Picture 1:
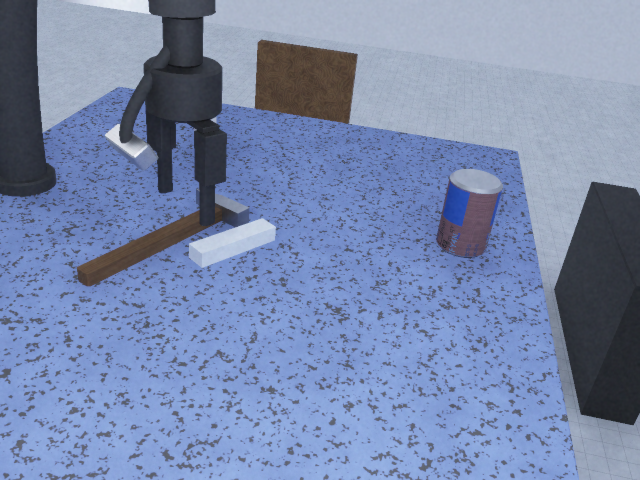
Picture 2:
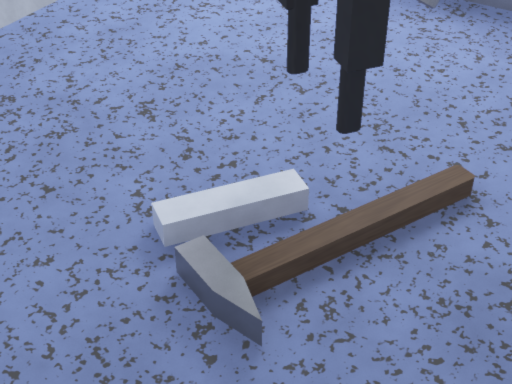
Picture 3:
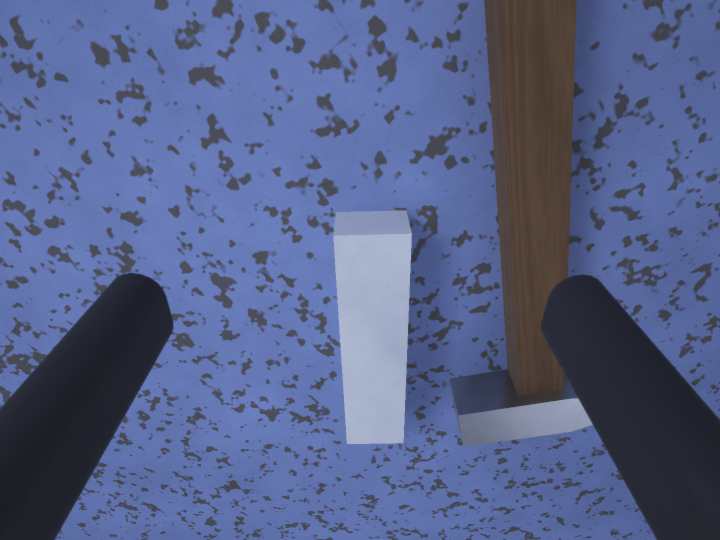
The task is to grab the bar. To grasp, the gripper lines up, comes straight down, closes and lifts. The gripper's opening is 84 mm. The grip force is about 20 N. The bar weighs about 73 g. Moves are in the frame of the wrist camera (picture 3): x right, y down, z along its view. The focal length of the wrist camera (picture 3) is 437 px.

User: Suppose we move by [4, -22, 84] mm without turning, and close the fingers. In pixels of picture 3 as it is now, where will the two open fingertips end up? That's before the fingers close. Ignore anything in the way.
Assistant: [268, 236] and [468, 236]

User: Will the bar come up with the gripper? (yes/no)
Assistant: yes
